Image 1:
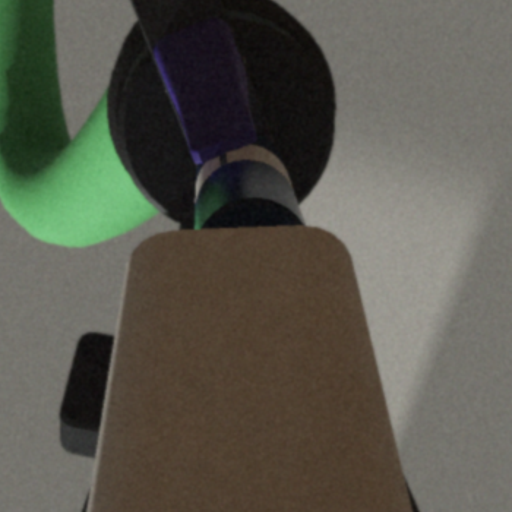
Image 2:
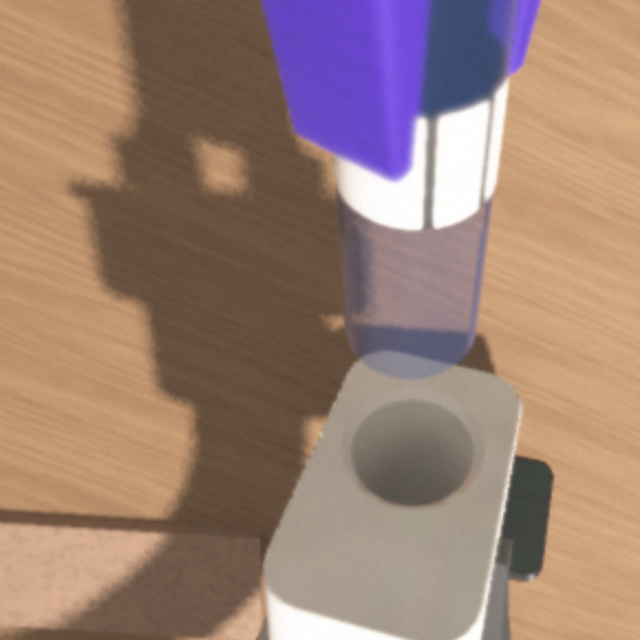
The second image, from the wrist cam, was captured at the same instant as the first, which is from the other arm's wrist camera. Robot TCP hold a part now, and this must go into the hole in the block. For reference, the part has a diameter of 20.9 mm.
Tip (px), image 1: (253, 256)
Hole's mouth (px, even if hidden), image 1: (245, 342)
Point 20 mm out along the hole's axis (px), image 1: (242, 280)
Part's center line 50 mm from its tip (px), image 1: (243, 192)
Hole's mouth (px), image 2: (413, 443)
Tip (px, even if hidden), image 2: (411, 323)
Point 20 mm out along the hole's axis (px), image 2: (419, 362)
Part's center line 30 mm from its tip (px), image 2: (415, 192)
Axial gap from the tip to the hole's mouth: 27.3 mm
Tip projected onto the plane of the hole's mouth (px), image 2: (403, 437)
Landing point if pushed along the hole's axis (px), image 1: (258, 338)
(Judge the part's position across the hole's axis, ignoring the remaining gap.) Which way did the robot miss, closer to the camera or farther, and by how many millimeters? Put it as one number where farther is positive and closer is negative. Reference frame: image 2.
+1.1 mm
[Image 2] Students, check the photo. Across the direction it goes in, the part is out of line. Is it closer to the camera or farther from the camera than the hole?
Farther
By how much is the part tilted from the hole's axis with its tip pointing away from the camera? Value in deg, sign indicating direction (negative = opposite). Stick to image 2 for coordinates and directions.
11
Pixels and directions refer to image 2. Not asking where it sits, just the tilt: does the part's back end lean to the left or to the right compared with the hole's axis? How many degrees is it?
Left, 1°
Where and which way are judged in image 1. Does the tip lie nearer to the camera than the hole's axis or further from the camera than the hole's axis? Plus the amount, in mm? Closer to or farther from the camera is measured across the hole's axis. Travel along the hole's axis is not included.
Nearer, 0.6 mm
